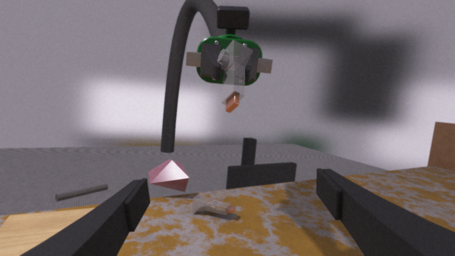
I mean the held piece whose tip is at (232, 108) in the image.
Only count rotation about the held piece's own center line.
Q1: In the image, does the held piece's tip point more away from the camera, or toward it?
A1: Toward
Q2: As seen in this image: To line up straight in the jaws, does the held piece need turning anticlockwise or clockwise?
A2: Anticlockwise
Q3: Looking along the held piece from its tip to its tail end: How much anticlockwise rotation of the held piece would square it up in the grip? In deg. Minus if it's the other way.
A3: 27
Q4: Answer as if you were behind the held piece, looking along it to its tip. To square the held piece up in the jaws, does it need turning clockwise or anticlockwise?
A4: Clockwise
